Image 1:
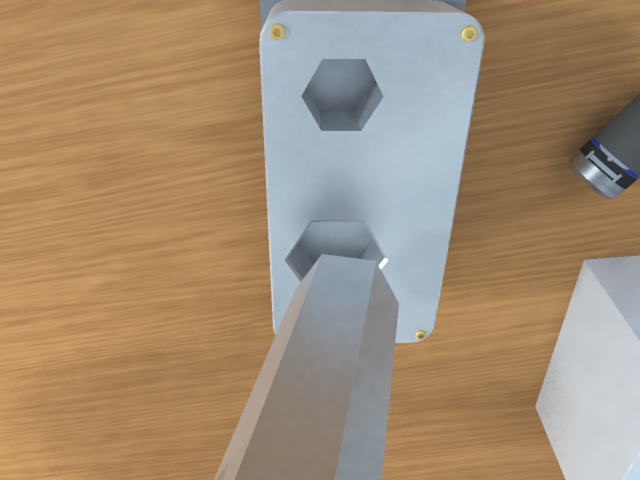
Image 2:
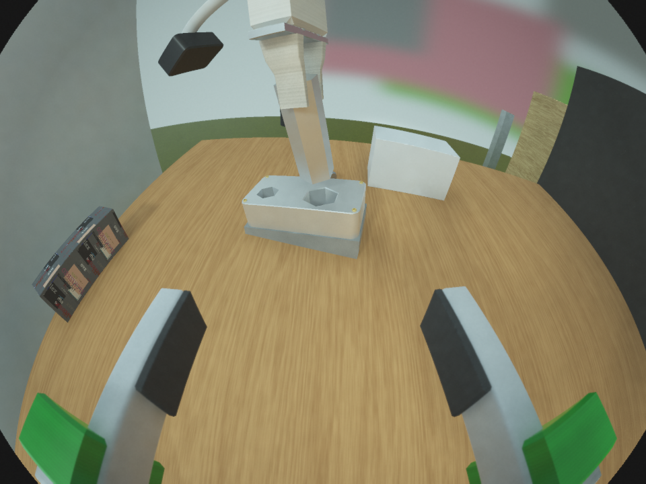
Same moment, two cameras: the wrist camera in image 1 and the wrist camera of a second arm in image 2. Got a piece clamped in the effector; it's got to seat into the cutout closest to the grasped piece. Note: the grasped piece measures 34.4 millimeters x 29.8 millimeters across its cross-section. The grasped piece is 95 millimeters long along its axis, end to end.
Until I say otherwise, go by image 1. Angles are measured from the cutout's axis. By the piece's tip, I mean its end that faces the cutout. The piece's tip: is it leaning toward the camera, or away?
away
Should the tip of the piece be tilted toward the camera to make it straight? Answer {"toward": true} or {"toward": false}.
{"toward": true}
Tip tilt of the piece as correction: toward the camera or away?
As correction, the tip should be tilted 4° toward the camera.
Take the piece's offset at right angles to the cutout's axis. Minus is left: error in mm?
2.1 mm
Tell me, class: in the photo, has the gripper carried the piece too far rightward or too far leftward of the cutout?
It has carried it too far rightward.
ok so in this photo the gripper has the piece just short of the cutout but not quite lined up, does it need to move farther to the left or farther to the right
farther to the left
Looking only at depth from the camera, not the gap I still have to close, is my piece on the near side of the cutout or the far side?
It's on the near side.
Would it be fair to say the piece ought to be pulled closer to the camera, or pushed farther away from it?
pushed
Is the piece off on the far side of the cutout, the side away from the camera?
No
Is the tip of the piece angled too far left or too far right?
Too far right
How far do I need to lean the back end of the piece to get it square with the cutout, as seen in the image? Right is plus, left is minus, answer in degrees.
12°
